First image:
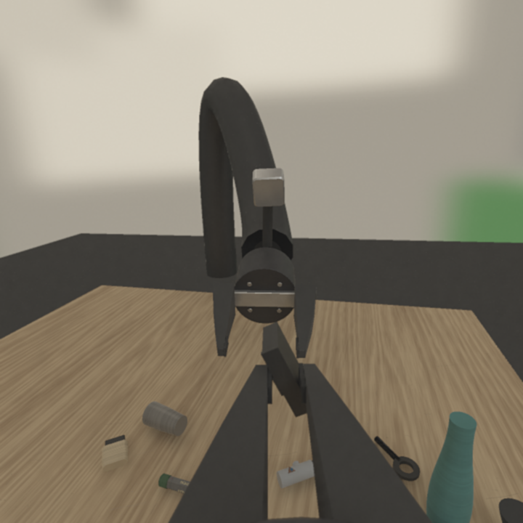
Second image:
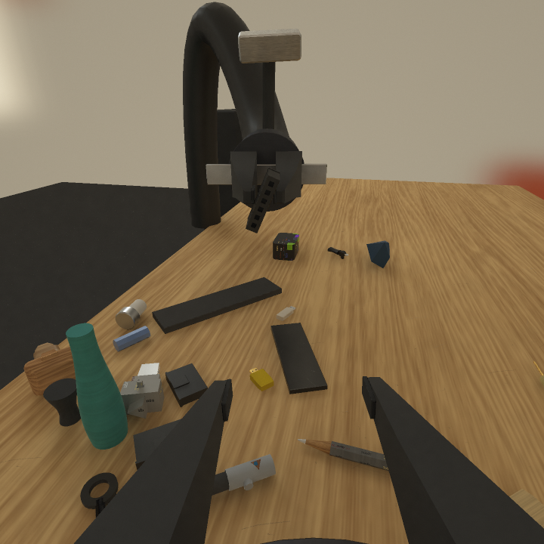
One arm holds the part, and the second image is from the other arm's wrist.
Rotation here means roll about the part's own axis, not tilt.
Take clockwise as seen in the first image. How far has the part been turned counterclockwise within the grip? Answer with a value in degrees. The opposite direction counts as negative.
23.4
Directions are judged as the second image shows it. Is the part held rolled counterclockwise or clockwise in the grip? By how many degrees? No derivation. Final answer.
clockwise, 23.4°
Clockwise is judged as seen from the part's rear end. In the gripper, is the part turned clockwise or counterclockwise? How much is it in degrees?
counterclockwise, 23.4°
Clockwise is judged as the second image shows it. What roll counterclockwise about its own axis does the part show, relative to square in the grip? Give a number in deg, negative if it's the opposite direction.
-23.4
